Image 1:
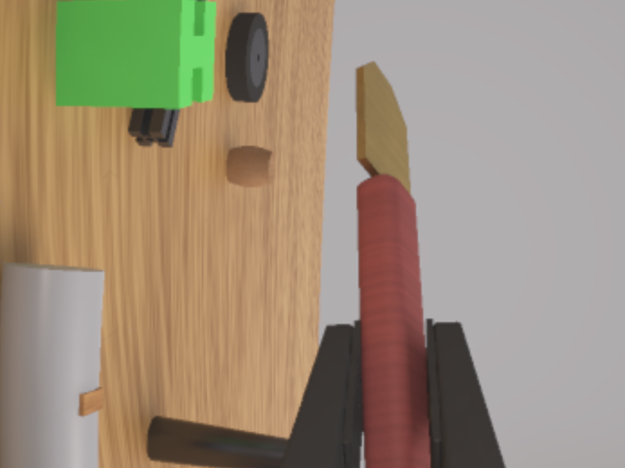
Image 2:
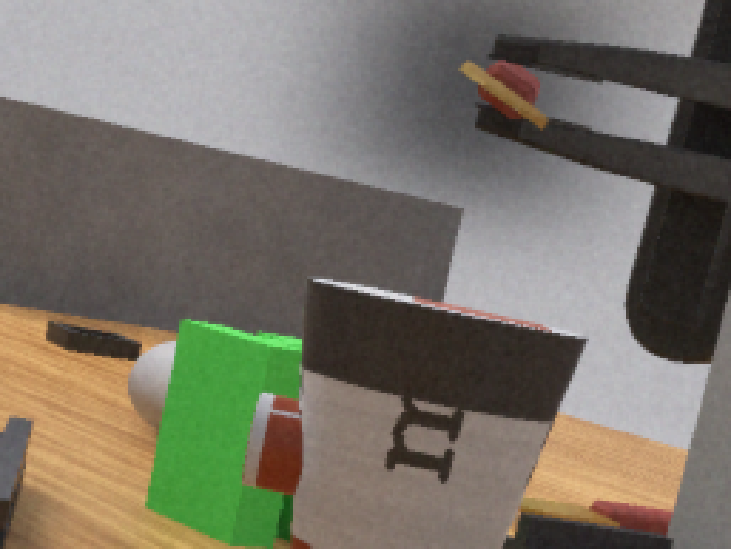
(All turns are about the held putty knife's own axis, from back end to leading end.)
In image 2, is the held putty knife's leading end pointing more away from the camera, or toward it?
toward

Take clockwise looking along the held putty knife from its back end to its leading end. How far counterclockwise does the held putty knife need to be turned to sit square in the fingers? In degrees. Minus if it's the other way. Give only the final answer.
-22
